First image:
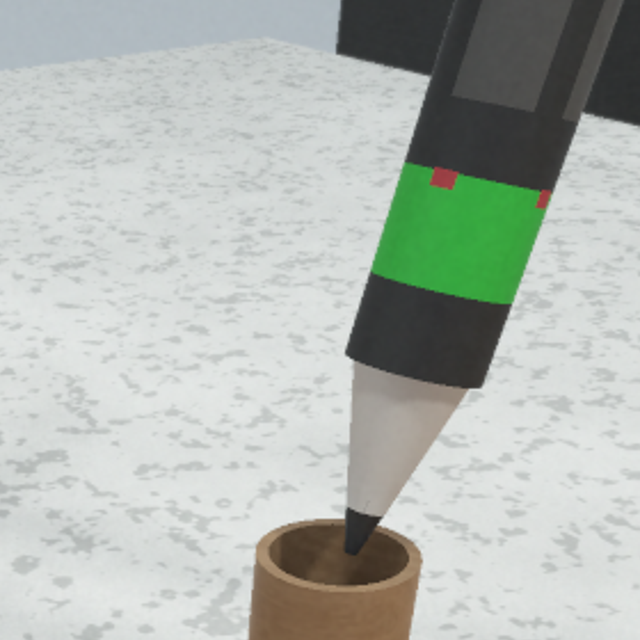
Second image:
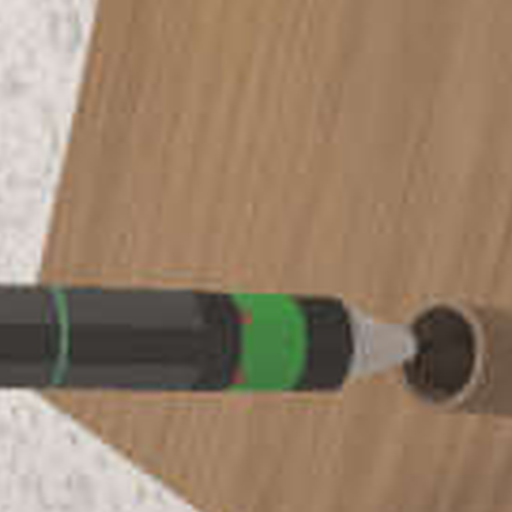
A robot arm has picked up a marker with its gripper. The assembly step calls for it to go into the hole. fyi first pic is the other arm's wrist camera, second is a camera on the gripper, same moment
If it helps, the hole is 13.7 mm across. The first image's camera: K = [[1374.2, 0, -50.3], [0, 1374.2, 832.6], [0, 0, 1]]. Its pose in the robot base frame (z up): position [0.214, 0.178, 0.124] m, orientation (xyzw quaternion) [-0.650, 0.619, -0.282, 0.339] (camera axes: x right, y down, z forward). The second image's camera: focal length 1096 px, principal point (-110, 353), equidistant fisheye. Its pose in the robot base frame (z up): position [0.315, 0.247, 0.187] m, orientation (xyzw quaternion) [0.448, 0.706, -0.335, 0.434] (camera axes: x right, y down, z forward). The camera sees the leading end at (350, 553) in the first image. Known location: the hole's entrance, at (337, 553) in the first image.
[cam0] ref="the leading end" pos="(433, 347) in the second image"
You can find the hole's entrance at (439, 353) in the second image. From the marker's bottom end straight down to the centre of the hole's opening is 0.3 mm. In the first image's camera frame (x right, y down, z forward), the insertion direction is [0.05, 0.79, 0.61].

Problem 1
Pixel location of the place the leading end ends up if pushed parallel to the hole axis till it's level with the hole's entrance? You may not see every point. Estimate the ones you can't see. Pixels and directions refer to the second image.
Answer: (434, 347)
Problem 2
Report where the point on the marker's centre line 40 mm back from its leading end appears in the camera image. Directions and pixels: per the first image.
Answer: (501, 107)
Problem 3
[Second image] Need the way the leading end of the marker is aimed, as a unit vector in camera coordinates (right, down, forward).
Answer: [0.99, 0.02, 0.14]
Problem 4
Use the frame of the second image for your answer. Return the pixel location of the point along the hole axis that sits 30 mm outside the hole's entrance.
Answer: (294, 333)
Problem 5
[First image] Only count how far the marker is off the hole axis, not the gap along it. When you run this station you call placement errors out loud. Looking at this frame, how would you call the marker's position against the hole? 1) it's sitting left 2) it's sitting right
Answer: 2
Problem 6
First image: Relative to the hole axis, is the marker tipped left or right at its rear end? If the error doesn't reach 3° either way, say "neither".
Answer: Right
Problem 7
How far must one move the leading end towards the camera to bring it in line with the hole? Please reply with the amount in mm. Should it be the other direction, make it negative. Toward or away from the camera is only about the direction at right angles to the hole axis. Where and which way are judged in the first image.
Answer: -0.3
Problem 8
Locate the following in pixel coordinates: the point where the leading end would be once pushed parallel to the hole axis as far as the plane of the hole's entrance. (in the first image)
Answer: (350, 556)
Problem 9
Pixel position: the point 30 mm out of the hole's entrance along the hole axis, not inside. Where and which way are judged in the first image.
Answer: (379, 238)
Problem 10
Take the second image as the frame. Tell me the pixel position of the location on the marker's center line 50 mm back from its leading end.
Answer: (110, 338)
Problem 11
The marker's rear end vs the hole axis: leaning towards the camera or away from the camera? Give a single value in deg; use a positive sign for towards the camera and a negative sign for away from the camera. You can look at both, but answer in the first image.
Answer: -12
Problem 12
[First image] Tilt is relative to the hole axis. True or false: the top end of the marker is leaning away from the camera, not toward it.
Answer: True
